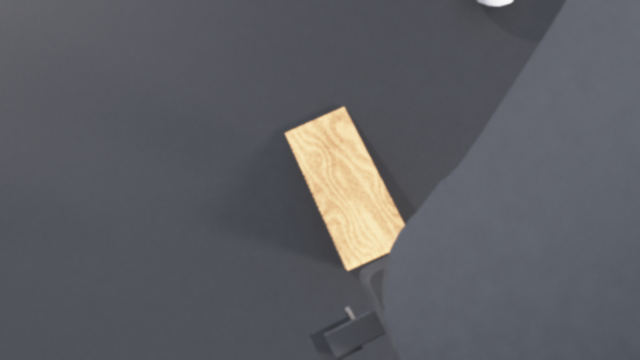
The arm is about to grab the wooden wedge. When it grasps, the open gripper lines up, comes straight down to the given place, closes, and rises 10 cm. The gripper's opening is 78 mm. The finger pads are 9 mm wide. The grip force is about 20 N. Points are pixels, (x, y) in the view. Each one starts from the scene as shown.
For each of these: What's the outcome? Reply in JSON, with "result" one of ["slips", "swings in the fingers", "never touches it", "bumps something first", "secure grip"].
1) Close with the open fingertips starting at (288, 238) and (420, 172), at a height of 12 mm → {"result": "secure grip"}
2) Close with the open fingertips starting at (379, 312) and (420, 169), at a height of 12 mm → {"result": "slips"}
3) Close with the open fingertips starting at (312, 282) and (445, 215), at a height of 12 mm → {"result": "secure grip"}
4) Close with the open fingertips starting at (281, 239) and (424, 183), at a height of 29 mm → {"result": "secure grip"}
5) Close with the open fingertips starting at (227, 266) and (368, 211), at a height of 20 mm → {"result": "bumps something first"}
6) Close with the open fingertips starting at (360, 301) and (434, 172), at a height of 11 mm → {"result": "slips"}
